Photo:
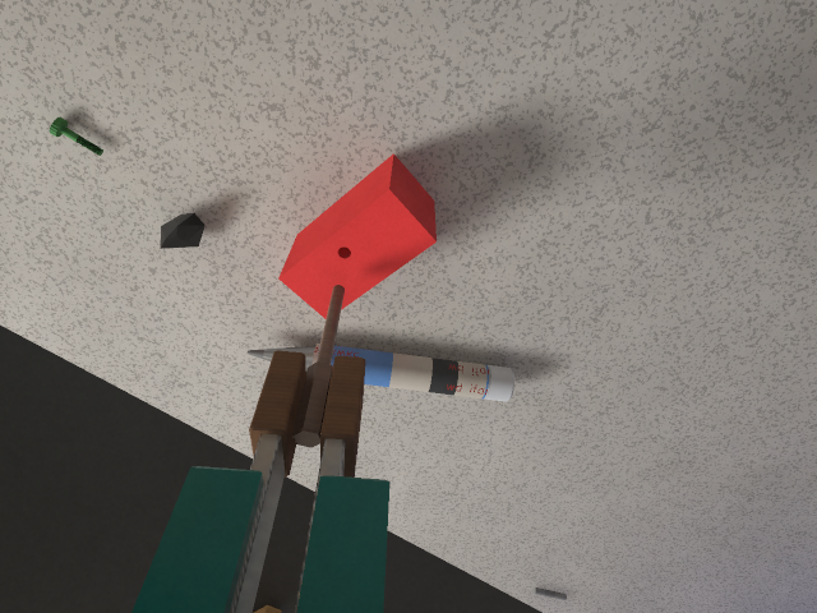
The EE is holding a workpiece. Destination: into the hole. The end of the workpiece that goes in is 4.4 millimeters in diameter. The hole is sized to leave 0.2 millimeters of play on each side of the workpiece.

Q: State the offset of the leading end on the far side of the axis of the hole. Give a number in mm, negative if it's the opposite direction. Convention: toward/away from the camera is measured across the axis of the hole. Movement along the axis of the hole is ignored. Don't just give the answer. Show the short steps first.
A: Leading end at [338, 289], hole at [344, 252]
Gap along the axis ≈ 7.6 mm
Pushed straight in, it lands at [341, 278]
Its miss has a component of 25.4 px away from the camera
Scale that way ≈ 2.32 px/mm
Offset = 25.4 / 2.32 = 10.9 mm
Answer: 10.9

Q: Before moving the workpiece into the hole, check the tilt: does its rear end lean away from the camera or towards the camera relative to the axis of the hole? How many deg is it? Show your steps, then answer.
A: Leading end at [338, 289]
50 mm back along its center line: [316, 398]
If it were straight, that would be at [314, 391]
The difference has a component of 7.0 px away from the camera
At about 2.49 px/mm, that's 7.0 / 2.49 = 2.8 mm
Its rear end leans asin(2.8 / 50) = 3° that way, so its leading end points towards the camera
Answer: away, 3°
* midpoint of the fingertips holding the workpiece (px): [320, 377]
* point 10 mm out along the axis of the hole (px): [340, 267]
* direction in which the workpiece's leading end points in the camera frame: [0.02, -0.63, 0.77]
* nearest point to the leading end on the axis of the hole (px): [341, 263]
